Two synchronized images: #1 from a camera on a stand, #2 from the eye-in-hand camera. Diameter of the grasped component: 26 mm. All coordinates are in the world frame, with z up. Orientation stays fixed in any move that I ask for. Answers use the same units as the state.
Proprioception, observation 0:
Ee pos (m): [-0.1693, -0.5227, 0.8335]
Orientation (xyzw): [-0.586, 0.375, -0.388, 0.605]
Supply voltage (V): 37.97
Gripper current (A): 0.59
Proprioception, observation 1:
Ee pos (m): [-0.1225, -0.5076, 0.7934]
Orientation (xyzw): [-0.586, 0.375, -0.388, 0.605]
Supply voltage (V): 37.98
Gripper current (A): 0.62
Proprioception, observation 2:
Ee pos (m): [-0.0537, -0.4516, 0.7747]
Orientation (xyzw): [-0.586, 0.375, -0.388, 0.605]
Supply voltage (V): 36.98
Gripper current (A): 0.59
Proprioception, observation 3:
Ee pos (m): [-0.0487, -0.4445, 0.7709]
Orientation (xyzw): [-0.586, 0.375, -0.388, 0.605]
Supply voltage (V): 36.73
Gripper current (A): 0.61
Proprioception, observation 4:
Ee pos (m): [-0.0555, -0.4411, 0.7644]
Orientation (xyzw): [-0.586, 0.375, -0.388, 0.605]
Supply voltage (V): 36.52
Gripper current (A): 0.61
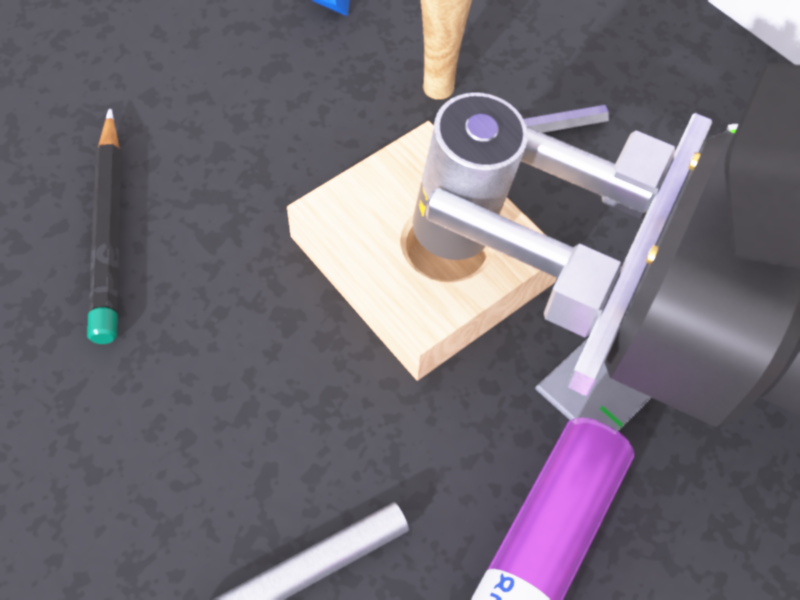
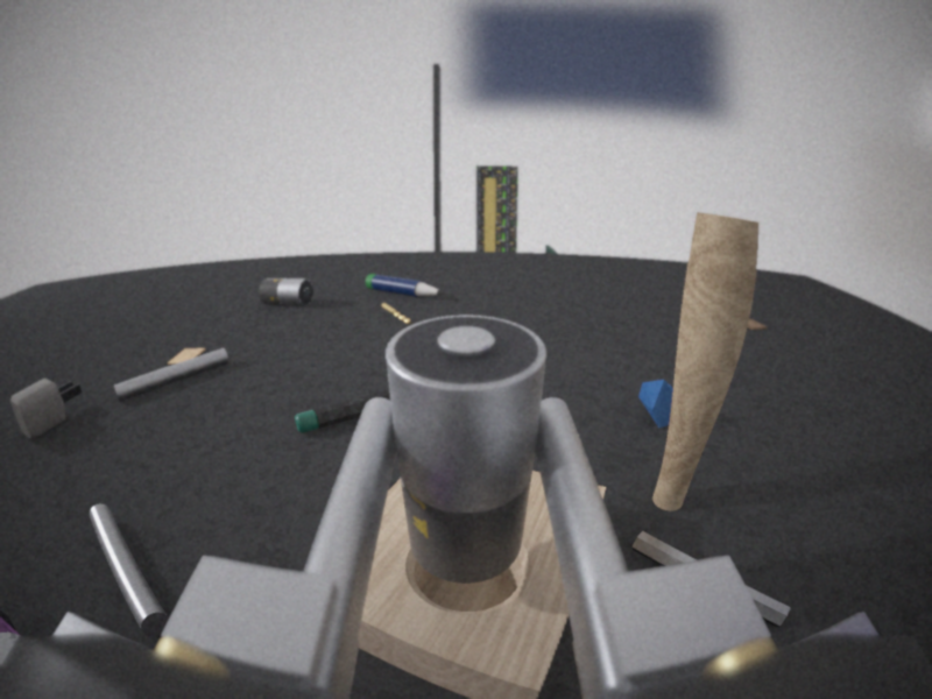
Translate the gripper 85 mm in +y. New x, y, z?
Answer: [-0.0555, -0.3561, 0.7644]
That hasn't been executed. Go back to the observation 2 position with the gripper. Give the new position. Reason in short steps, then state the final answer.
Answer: Now at [-0.0555, -0.4411, 0.7644]
Move by [0.0018, -0.0105, 0.0103]
x: -0.0555 + 0.0018 = -0.0537
y: -0.4411 - 0.0105 = -0.4516
z: 0.7644 + 0.0103 = 0.7747
Answer: [-0.0537, -0.4516, 0.7747]
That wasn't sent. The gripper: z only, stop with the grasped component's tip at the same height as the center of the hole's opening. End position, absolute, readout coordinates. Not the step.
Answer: [-0.0555, -0.4411, 0.7533]
